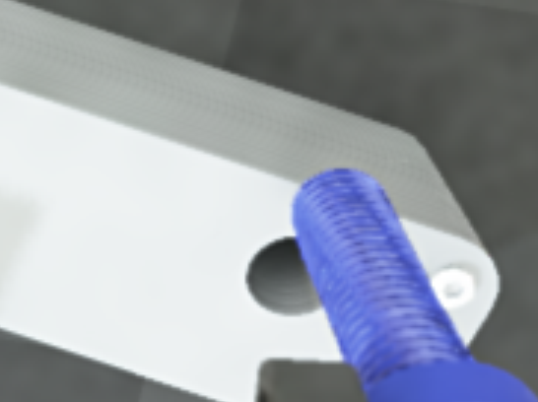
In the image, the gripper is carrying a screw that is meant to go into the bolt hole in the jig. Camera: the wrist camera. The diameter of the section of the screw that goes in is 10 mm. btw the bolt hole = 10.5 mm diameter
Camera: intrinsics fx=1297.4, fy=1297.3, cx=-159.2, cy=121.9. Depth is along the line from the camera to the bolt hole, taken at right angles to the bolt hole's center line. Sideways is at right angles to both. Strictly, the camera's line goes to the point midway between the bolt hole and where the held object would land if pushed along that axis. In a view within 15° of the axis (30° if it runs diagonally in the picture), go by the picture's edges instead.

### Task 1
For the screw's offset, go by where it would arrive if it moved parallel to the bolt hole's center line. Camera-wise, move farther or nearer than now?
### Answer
Farther
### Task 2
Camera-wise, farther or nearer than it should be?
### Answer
Nearer
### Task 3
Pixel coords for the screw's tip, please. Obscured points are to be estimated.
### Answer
(337, 208)
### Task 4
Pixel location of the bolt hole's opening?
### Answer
(294, 276)
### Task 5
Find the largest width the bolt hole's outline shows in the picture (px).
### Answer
98
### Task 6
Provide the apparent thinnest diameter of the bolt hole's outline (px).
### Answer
80
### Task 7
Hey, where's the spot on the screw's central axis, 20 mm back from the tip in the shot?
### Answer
(383, 311)
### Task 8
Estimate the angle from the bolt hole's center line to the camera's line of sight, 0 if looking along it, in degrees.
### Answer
32
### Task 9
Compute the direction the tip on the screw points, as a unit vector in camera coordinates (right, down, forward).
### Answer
[0.13, -0.41, 0.90]
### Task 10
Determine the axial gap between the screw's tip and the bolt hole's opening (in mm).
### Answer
4
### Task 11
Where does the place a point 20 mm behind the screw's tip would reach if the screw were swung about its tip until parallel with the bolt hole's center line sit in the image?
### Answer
(381, 311)
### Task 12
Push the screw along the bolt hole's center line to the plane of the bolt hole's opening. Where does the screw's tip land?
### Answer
(329, 189)
